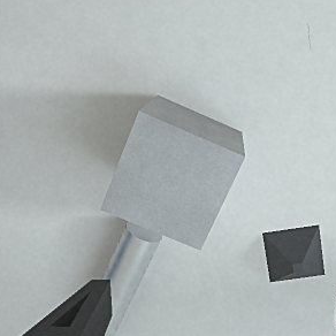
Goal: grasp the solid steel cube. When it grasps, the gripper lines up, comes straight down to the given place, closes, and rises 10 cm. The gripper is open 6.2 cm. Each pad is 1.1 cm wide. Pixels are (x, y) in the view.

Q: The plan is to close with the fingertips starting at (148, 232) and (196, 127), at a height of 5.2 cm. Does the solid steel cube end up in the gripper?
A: Yes
